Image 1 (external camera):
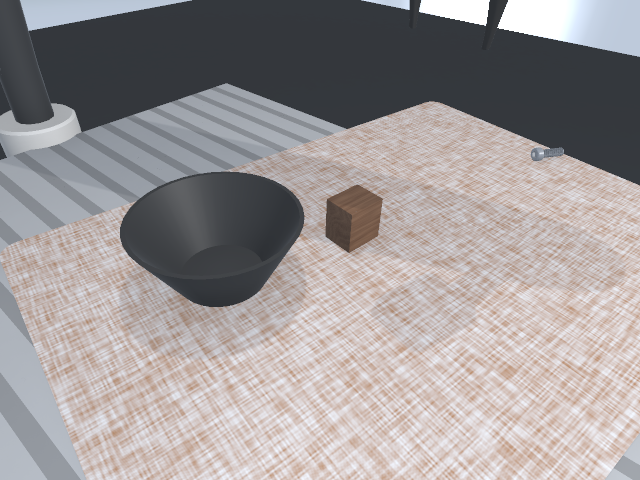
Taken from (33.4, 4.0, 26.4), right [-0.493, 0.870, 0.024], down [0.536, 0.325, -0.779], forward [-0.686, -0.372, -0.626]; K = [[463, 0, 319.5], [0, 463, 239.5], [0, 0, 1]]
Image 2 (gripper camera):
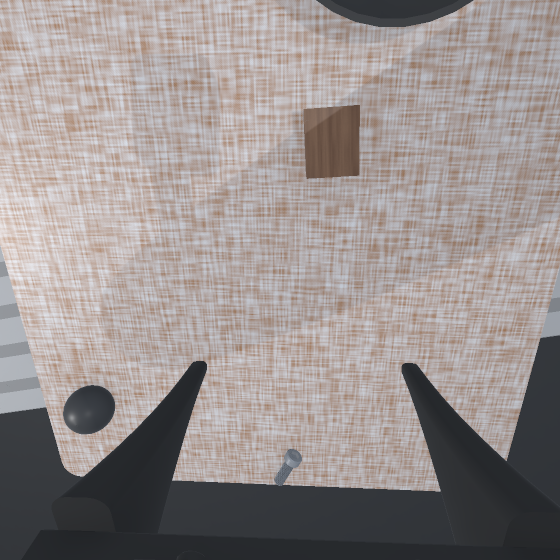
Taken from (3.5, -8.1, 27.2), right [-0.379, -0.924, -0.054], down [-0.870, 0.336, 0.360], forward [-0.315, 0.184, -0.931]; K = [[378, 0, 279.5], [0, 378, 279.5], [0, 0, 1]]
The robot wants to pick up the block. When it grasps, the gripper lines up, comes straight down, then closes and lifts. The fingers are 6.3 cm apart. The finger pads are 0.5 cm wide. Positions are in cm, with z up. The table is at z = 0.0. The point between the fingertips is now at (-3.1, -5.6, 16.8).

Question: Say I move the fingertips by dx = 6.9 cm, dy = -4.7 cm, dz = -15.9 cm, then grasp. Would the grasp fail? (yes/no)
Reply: no
